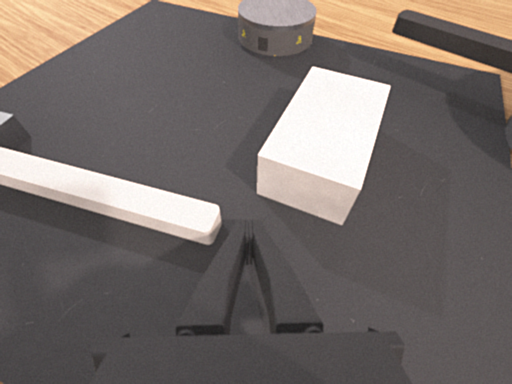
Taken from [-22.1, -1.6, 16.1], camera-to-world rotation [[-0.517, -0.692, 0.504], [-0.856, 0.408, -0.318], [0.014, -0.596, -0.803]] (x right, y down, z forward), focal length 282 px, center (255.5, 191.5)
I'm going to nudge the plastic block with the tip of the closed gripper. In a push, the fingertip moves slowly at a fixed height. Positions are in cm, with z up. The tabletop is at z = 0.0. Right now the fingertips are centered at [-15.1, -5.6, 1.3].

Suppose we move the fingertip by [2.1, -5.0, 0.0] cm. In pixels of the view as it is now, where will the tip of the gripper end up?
[297, 176]

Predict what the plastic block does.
It slides along with almost no turn.

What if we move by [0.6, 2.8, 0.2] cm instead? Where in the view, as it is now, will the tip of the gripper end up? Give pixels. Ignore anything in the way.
[200, 245]
